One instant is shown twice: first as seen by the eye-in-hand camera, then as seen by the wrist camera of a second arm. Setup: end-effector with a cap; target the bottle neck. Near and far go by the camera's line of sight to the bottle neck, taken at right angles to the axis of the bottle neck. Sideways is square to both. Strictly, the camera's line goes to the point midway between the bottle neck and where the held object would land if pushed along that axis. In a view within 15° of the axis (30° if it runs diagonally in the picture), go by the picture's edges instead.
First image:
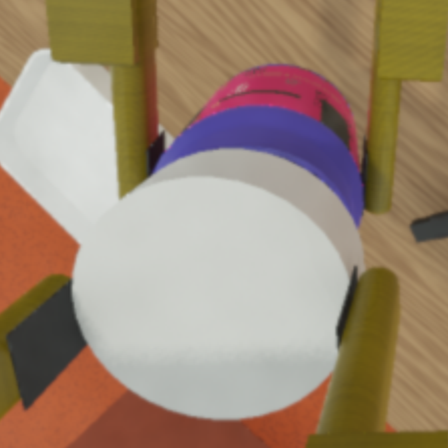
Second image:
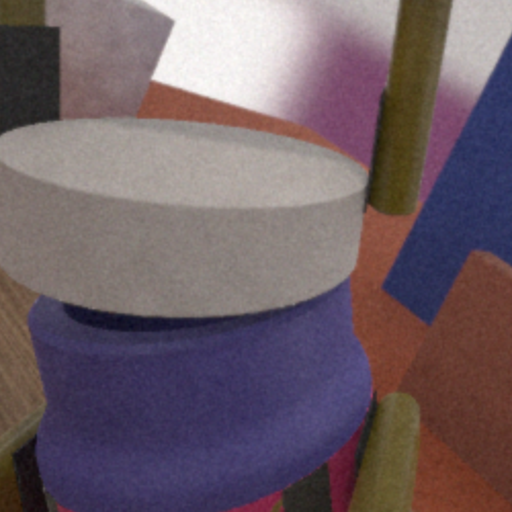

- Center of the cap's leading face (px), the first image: (242, 262)
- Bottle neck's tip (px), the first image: (246, 249)
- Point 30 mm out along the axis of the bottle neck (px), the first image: (223, 324)
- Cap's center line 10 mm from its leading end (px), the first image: (226, 286)
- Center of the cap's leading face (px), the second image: (198, 241)
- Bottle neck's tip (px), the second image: (203, 274)
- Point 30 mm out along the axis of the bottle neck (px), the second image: (180, 115)
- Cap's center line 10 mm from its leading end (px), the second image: (202, 190)
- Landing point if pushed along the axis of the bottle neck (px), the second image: (203, 274)
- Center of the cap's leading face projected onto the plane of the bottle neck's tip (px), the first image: (246, 249)
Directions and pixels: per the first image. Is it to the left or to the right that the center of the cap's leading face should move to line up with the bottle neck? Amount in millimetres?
Left, 0.1 mm
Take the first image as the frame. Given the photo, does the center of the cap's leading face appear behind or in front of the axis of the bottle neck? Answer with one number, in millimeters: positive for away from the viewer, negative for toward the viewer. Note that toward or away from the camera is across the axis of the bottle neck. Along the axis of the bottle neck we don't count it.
0.0
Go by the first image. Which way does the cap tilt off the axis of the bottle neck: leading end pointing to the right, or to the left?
Right
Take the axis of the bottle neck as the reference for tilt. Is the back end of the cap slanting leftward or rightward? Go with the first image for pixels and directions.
It slants leftward.
